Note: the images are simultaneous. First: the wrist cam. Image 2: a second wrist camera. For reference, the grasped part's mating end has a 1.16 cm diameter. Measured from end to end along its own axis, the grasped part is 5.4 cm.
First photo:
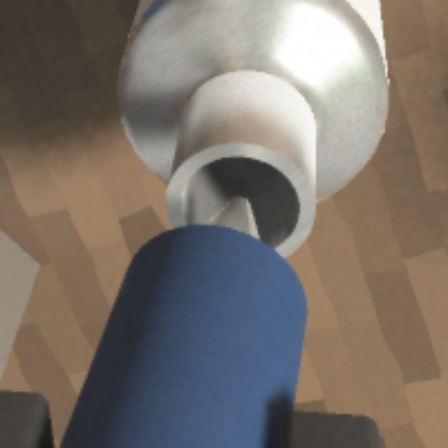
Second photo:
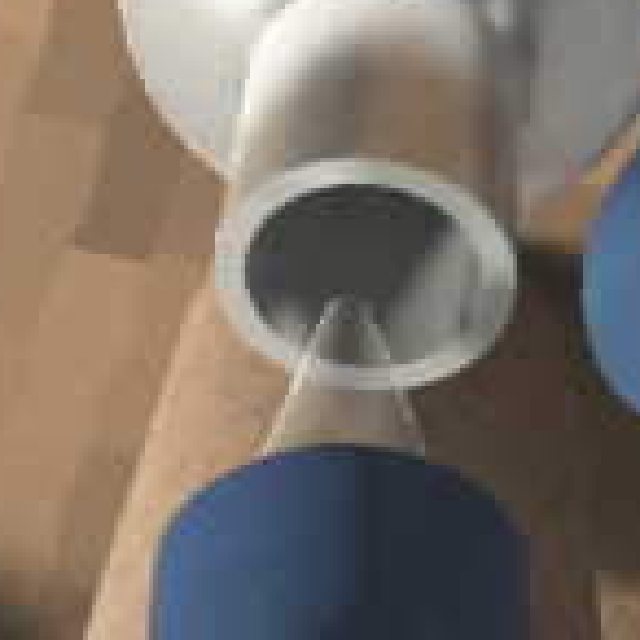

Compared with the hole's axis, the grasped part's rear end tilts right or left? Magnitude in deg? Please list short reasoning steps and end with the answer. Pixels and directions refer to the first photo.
Leading end at [239, 205]
30 mm back along its center line: [186, 408]
If it were straight, that would be at [218, 412]
The difference has a component of 31.8 px left
At about 11.77 px/mm, that's 31.8 / 11.77 = 2.7 mm
Its rear end leans asin(2.7 / 30) = 5° that way, so its leading end points right
=> 5° left
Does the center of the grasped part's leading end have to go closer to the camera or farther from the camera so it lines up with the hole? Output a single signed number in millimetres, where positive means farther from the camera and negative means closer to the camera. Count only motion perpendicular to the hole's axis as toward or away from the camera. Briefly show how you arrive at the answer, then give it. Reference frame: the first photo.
The first photo: leading end at [239, 205], hole at [240, 207]
The second photo: leading end at [347, 311], hole at [364, 277]
Let g be the gap along the axis, d the offset away from the first photo's camera, and s the offset to the right in the first photo
s ≈ -0.1 mm
In the first photo it looks -0.2 mm out along the axis: 0.58 g + 0.81 d = -0.2
In the second photo it looks 1.8 mm out along the axis: 0.69 g - 0.59 d - 0.43 s = 1.8
Solving: g = 1.4 mm, d = -1.3 mm
=> +1.3
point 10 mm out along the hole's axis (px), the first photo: [234, 264]
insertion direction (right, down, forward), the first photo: [0.11, -0.42, 0.90]
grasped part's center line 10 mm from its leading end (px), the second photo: [344, 466]
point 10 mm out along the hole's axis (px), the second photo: [348, 420]
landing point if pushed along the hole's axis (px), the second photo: [350, 291]
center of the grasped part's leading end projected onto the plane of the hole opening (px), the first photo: [240, 197]
